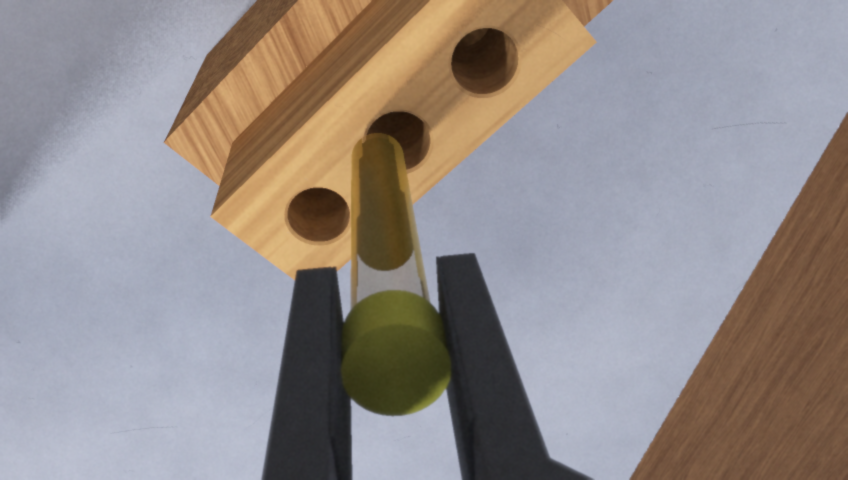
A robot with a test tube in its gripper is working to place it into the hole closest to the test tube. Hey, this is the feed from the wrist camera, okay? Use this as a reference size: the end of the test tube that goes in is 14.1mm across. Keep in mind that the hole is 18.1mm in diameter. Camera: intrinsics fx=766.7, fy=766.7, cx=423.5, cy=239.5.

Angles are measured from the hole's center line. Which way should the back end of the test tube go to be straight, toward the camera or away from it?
Away from the camera, by 6°.
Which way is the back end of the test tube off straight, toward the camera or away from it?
Toward the camera, by 6°.
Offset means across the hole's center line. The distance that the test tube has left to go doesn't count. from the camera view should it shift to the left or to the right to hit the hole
to the right
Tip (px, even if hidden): x=377, y=156
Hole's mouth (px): x=398, y=143
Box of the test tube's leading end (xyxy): [354, 134, 400, 178]
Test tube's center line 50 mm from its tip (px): x=384, y=234
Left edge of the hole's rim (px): x=366, y=147
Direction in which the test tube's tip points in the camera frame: [-0.08, -0.43, 0.90]
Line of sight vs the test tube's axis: 19°
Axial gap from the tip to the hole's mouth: 0.64 cm
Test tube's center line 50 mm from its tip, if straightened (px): x=387, y=254
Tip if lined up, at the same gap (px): x=399, y=152
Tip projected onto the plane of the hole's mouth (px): x=376, y=147
